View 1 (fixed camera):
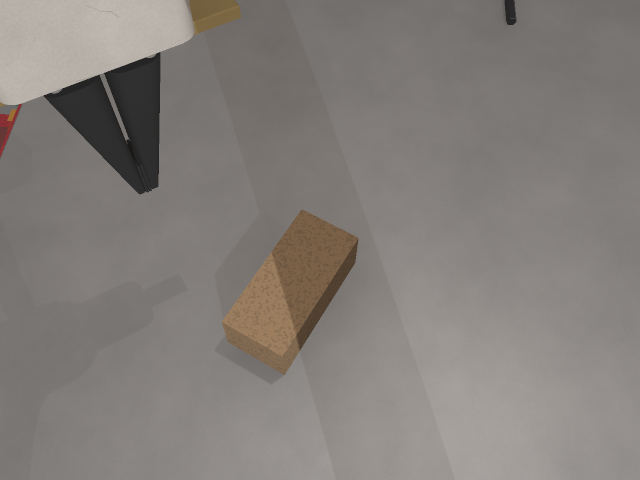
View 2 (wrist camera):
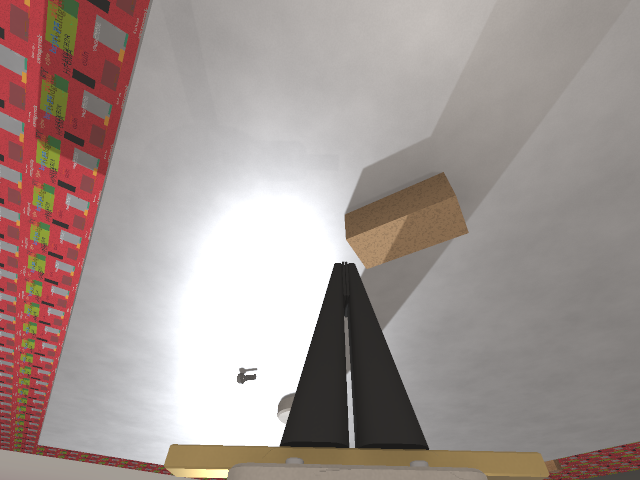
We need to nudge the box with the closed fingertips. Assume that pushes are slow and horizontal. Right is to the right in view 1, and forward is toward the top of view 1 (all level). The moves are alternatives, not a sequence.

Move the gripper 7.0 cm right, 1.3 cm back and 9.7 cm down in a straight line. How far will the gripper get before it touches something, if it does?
About 9.7 cm

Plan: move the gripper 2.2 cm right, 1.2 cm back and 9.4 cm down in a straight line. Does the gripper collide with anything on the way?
No.

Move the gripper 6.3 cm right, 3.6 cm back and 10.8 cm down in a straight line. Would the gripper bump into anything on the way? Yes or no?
Yes

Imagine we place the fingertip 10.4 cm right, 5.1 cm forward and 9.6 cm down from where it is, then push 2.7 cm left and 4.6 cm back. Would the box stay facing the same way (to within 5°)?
Yes

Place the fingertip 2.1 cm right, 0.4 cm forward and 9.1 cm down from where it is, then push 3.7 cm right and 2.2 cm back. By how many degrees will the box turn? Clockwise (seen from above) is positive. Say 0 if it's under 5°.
-22

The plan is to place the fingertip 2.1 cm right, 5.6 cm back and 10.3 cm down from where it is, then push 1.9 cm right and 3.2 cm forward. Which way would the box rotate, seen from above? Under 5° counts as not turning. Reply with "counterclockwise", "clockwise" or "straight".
clockwise

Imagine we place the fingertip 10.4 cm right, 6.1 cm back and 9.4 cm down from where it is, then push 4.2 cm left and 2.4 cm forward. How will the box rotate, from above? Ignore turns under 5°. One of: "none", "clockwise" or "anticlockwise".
clockwise

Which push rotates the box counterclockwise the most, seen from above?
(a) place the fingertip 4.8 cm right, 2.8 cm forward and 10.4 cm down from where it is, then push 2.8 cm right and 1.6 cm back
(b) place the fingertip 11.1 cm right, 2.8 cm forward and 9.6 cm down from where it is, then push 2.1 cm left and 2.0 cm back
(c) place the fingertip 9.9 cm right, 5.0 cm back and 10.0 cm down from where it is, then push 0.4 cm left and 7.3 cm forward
(c)

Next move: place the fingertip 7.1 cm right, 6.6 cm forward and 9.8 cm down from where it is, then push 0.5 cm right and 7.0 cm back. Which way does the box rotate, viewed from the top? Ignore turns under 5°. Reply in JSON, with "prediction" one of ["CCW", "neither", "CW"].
{"prediction": "CW"}

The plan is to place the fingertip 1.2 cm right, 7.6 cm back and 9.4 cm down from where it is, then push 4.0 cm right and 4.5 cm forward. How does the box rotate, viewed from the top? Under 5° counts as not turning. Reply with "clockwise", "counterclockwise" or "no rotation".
no rotation
